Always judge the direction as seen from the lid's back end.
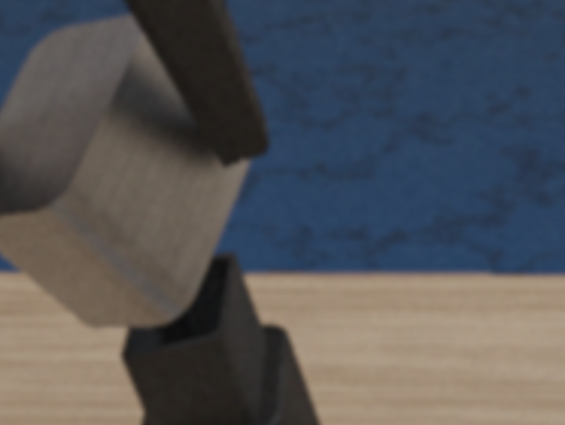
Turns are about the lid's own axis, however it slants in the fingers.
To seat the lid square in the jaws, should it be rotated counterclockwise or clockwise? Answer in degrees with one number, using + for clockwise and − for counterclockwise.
-27
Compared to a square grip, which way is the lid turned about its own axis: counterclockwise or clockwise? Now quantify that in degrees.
clockwise, 27°
